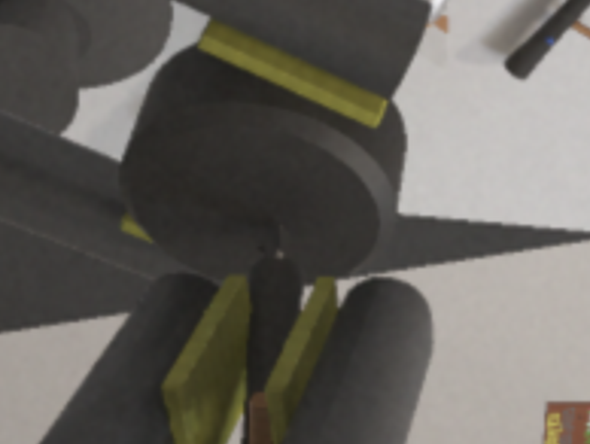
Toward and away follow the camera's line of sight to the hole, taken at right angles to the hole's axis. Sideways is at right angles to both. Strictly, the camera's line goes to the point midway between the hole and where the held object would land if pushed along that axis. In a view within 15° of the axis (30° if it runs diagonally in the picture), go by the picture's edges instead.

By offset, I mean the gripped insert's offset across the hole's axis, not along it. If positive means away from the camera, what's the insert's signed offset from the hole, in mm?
-4.5 mm

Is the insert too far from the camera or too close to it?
Too close to the camera, by 4.5 mm.

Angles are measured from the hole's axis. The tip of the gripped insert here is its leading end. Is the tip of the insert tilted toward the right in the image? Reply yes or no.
no
